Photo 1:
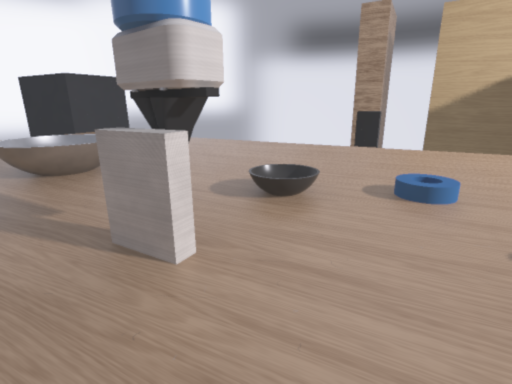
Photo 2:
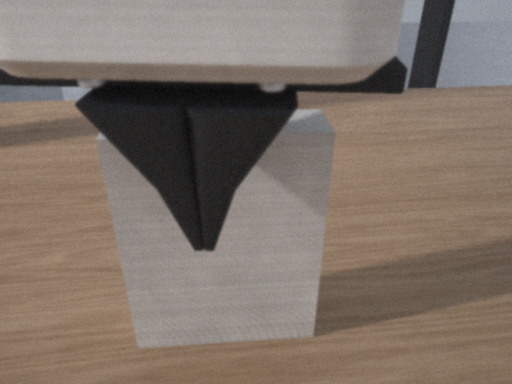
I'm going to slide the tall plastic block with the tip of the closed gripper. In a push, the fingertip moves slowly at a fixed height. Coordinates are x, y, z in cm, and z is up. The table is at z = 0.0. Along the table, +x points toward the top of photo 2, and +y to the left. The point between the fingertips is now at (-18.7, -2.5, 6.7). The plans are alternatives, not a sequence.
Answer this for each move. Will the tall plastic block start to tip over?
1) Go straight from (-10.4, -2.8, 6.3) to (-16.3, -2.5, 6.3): Yes
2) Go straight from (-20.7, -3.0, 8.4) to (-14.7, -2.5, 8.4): Yes
